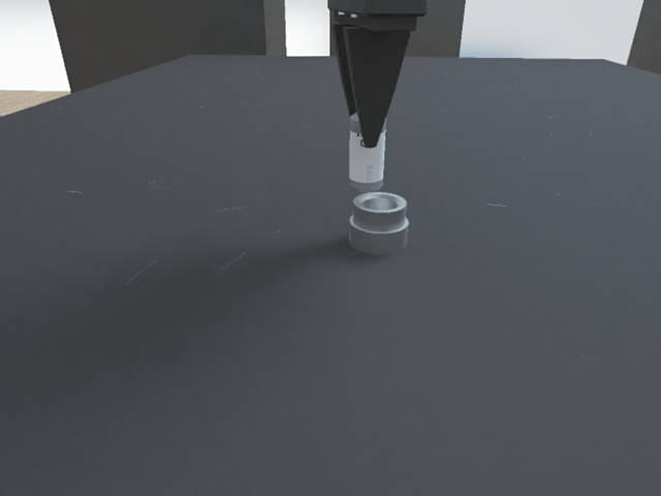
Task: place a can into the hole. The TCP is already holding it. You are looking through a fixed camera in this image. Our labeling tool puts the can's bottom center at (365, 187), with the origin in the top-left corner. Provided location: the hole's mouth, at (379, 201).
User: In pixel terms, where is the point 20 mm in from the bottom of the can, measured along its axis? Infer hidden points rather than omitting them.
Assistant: (366, 156)
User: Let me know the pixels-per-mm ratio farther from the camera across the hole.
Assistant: 0.6
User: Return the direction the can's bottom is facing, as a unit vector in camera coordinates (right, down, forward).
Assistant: [0.00, 0.89, 0.47]
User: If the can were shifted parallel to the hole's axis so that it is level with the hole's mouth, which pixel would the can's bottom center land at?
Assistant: (365, 196)
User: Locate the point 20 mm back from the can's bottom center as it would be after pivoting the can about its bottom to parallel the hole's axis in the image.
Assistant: (366, 156)
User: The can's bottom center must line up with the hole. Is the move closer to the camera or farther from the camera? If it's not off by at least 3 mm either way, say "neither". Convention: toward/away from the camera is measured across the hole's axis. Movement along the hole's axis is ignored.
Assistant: Closer
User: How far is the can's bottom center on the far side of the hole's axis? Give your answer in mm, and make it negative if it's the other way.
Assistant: 8
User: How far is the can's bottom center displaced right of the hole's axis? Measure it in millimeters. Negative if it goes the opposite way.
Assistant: -9
